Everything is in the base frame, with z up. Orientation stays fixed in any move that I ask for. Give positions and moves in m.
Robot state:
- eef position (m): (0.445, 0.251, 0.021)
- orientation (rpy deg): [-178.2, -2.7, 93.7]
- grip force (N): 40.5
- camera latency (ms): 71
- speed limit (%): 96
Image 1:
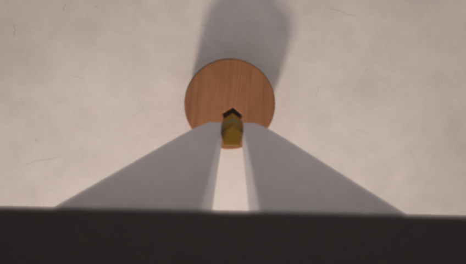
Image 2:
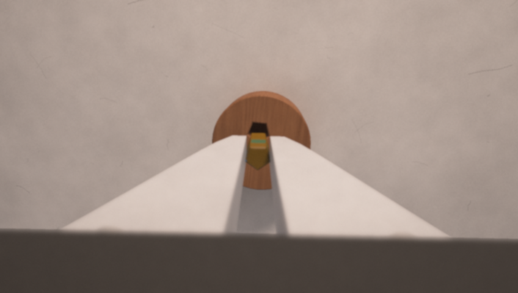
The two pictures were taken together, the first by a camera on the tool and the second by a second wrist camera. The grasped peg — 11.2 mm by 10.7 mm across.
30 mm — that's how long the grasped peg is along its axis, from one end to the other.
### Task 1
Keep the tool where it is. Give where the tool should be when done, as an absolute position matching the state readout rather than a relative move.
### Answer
(0.445, 0.251, 0.021)
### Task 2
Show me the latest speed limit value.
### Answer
96%
